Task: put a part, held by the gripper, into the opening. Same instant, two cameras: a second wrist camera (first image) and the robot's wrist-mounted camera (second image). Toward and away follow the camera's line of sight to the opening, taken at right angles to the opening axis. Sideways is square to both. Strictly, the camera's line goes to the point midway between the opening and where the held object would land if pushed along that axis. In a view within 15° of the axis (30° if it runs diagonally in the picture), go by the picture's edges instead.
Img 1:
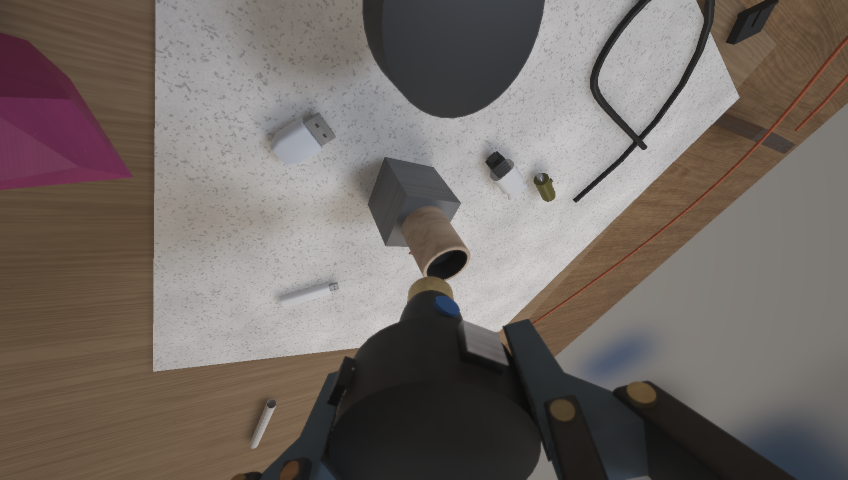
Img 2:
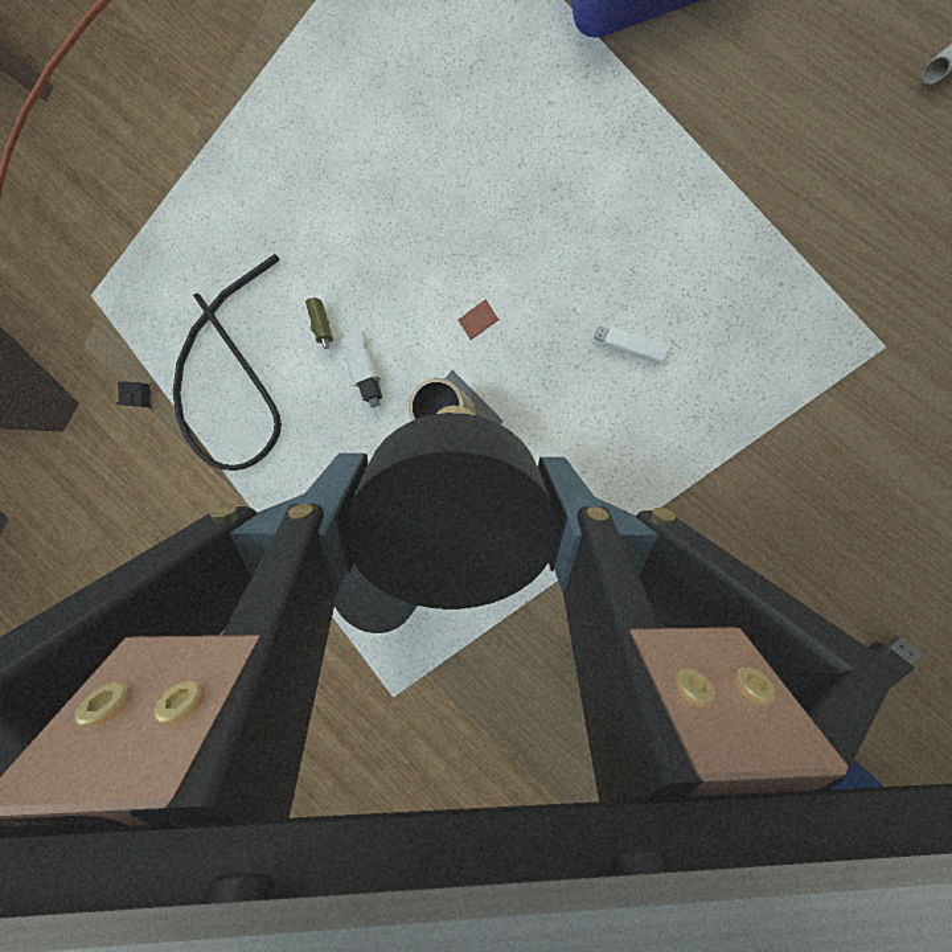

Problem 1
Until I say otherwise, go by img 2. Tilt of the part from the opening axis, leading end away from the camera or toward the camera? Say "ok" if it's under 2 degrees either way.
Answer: away

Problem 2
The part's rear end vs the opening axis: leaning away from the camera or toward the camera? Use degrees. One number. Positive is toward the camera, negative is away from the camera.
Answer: +23

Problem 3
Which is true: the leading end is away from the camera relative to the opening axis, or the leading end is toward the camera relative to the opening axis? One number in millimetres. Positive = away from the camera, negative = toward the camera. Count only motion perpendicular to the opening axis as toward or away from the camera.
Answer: -16.8

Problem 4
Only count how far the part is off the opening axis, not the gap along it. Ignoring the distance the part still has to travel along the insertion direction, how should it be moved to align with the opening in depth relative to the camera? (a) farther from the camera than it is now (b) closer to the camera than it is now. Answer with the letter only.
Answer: a

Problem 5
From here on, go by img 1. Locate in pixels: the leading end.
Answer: [430, 294]

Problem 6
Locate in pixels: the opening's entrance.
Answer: [447, 265]

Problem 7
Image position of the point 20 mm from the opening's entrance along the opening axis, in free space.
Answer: [465, 296]

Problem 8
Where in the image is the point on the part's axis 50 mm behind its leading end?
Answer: [432, 391]

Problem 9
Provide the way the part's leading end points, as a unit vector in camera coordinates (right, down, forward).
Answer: [0.01, -0.41, 0.91]

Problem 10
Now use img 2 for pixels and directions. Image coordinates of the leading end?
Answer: [455, 428]

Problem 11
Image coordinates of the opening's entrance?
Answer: [435, 406]

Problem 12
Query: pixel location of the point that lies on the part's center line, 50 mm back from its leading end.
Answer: [454, 499]

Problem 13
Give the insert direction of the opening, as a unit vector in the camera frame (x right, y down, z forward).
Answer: [0.17, -0.07, 0.98]

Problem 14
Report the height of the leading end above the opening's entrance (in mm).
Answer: 16.4 mm

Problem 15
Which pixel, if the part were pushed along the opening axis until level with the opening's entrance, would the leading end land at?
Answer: [463, 430]

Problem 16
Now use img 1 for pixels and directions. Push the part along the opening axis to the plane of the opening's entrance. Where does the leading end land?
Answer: [417, 268]

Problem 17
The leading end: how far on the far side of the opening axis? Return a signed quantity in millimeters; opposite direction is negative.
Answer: -10.9

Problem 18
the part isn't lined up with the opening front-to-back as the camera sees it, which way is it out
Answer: forward, toward the camera
